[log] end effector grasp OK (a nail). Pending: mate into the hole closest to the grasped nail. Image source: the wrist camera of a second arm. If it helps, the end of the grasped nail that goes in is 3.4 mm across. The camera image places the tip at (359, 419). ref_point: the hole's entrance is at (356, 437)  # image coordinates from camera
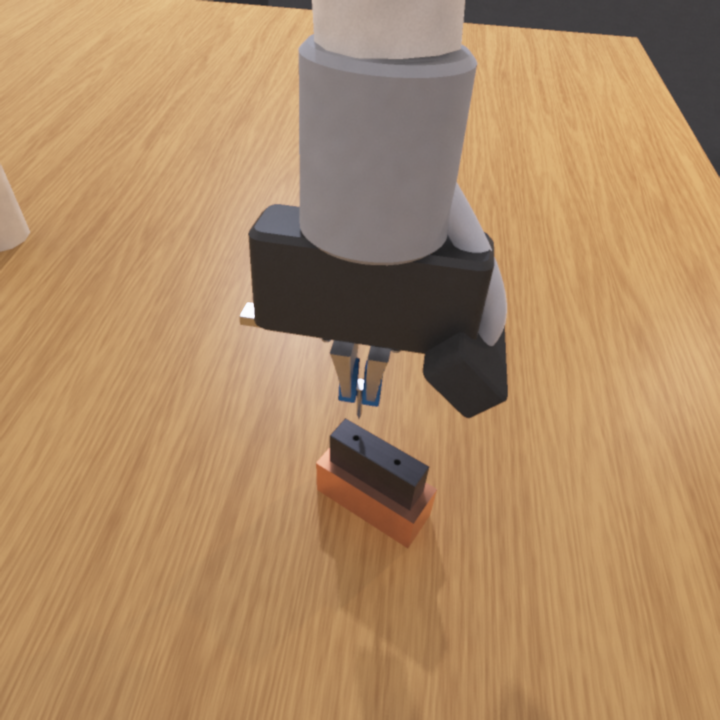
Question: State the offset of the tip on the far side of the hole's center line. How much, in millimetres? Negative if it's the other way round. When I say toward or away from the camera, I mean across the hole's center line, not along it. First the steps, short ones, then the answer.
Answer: Tip at (359, 419), hole at (356, 437)
Gap along the axis ≈ 5.9 mm
Pushed straight in, it lands at (358, 425)
Its miss has a component of 12.8 px further from the camera
Scale that way ≈ 1.41 px/mm
Offset = 12.8 / 1.41 = 9.1 mm
Final answer: 9.1

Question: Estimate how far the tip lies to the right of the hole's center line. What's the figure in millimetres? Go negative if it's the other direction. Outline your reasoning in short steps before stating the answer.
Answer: Tip at (359, 419), hole at (356, 437)
Gap along the axis ≈ 5.9 mm
Pushed straight in, it lands at (358, 425)
Its miss has a component of 1.8 px to the right
Scale that way ≈ 1.73 px/mm
Offset = 1.8 / 1.73 = 1.0 mm
Final answer: 1.0

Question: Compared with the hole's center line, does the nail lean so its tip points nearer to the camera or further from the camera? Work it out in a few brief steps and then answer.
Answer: Tip at (359, 419)
20 mm back along its center line: (359, 395)
If it were straight, that would be at (360, 397)
The difference has a component of 1.3 px further from the camera
At about 1.4 px/mm, that's 1.3 / 1.4 = 0.9 mm
Its back end leans asin(0.9 / 20) = 3° that way, so its tip points nearer to the camera
Final answer: Nearer
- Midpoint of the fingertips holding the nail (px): (359, 399)
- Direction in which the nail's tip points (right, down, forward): [-0.03, 0.71, 0.70]
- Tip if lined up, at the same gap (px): (356, 431)
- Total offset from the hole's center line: 9.1 mm
